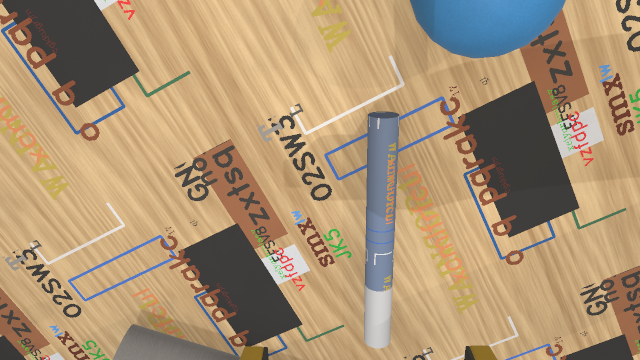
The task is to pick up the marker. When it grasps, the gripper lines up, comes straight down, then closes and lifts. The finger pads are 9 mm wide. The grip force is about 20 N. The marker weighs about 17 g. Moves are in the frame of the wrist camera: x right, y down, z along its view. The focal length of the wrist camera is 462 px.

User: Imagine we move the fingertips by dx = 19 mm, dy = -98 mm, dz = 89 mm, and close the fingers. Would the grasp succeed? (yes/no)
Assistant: no

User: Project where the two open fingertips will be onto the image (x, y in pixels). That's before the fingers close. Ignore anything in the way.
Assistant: (325, 96) and (447, 94)
